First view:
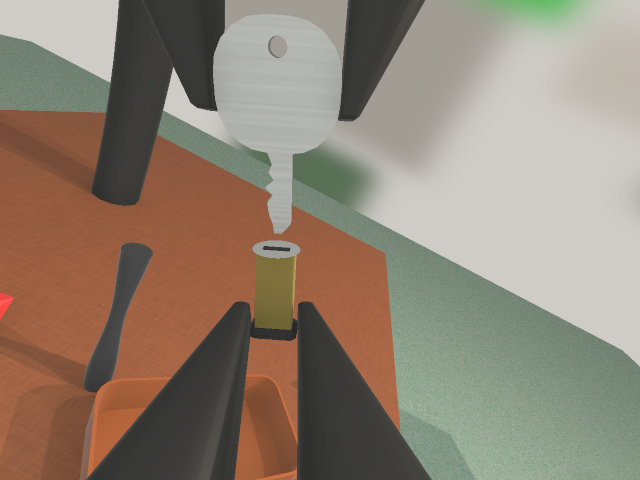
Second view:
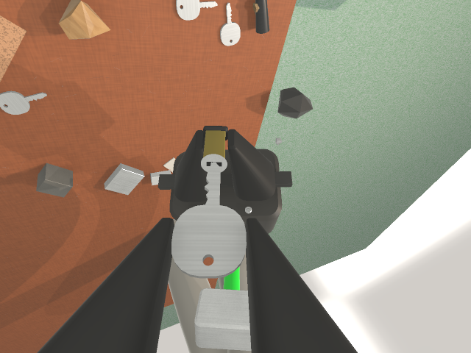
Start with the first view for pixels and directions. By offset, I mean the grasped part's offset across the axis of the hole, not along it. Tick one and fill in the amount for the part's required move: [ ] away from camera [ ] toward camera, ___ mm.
Toward camera, 4 mm

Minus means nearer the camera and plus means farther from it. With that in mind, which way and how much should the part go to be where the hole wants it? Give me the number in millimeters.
-4 mm

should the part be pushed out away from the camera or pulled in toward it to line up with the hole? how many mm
pulled in toward the camera, 4 mm

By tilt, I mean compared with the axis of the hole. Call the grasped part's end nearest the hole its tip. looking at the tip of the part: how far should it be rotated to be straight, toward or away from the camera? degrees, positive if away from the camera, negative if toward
-10°

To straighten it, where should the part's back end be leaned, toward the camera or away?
It should be leaned away from the camera.

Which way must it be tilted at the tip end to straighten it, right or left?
left

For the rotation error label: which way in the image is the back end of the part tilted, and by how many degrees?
Left, 2°

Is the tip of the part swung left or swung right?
It's swung right.
